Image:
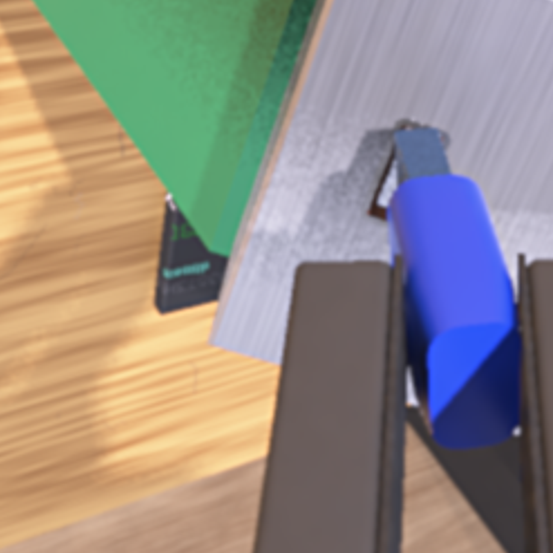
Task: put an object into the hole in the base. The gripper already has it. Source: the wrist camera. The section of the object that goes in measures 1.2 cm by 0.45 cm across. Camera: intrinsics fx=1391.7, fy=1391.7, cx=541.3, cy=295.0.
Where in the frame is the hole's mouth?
[404, 177]
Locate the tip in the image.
[417, 178]
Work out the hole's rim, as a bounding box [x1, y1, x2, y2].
[365, 123, 445, 228]
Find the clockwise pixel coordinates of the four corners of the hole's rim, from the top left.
[402, 123], [445, 137], [407, 228], [365, 214]
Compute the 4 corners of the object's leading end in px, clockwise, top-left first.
[393, 129], [438, 126], [440, 225], [398, 229]
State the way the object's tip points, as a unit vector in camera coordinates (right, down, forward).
[-0.21, -0.58, 0.78]
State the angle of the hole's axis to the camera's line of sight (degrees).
31
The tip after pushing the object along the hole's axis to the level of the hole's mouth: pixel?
[420, 143]
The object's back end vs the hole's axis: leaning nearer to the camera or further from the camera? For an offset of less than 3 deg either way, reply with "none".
none
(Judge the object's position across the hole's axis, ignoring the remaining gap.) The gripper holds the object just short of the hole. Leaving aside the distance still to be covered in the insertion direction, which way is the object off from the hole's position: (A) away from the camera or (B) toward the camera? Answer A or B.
B
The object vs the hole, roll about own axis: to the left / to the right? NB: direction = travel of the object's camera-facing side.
left
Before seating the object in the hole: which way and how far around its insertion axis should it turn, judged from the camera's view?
clockwise 21°
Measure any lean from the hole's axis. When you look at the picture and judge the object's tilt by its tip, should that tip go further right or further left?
The tip should go further right.
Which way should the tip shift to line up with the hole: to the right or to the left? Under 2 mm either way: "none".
none
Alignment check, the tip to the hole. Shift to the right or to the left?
left
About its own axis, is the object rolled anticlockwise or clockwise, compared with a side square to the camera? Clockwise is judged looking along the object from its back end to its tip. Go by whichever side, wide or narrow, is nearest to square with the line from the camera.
clockwise
